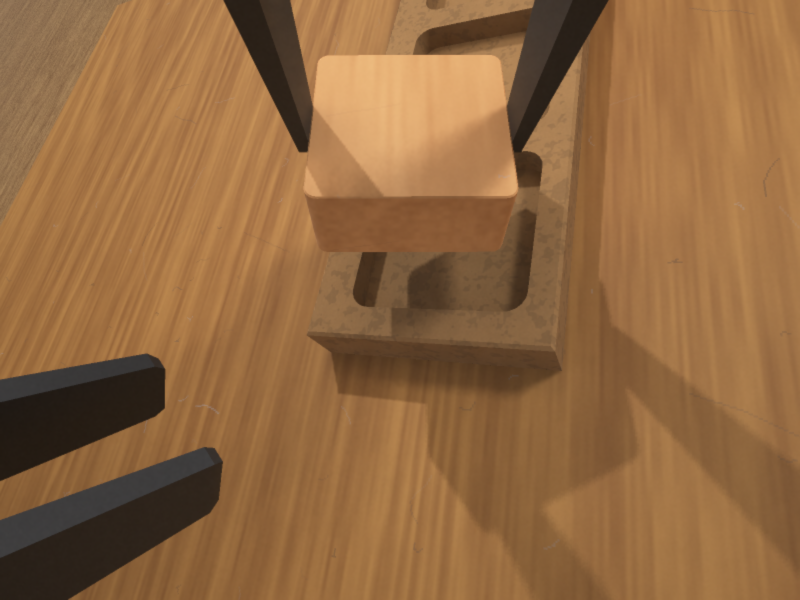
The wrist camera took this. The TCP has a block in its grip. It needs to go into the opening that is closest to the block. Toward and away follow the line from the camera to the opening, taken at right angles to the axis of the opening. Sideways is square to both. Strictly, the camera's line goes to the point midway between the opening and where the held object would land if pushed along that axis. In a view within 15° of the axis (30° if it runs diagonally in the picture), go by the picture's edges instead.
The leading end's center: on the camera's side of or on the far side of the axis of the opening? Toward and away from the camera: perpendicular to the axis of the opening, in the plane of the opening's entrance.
far side
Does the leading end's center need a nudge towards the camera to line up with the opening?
yes
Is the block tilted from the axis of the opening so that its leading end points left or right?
left
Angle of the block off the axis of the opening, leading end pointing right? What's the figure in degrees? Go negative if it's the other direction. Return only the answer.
-20
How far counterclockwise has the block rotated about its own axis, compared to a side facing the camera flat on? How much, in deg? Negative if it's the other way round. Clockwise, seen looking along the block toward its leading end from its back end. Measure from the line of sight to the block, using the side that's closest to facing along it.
+1
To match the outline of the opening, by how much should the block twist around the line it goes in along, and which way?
Clockwise, 12°.
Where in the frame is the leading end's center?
(408, 180)
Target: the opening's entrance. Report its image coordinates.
(445, 228)
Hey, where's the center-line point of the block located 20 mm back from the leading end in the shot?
(409, 129)
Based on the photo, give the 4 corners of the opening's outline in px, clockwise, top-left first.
(384, 163), (544, 149), (525, 312), (348, 306)
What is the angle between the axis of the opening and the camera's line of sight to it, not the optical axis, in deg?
37°
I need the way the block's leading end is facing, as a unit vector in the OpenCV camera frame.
[0.00, 0.47, 0.88]
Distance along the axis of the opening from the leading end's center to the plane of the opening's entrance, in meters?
0.0232 m
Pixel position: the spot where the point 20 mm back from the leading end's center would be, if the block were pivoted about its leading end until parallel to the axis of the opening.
(382, 134)
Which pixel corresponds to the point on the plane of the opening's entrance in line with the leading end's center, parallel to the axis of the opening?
(433, 222)
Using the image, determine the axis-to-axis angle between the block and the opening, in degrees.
21°
